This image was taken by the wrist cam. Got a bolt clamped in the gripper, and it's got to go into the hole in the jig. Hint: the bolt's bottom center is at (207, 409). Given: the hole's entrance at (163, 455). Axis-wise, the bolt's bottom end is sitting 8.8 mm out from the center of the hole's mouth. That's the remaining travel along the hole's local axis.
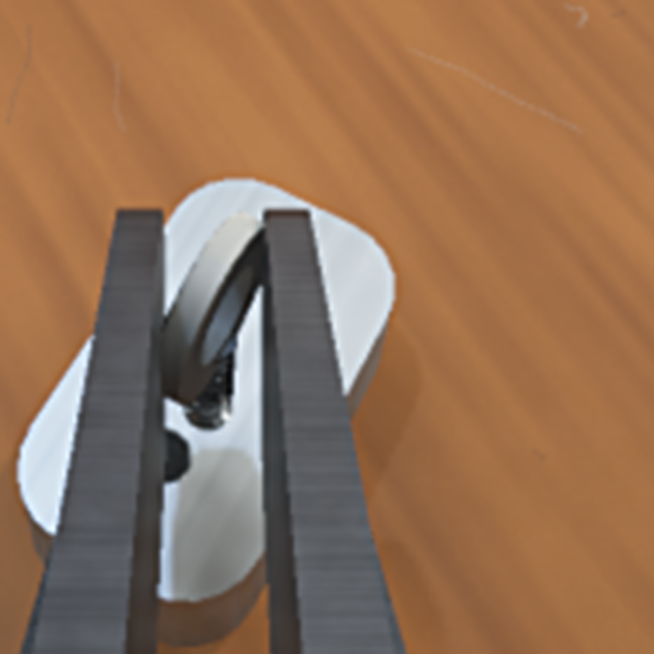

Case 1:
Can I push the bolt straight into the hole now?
Not yet. Shift the bolt 4 mm to the left. Then guide it straight in.
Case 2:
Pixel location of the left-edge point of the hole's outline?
(136, 455)
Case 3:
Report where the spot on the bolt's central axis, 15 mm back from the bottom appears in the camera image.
(211, 321)
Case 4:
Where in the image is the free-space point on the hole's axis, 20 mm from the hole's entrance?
(160, 347)
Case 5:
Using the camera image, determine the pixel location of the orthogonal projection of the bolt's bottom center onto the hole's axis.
(162, 411)
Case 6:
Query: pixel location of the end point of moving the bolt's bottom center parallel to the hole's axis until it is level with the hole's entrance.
(206, 453)
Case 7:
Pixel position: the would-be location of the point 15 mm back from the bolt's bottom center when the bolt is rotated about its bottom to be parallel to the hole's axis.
(209, 321)
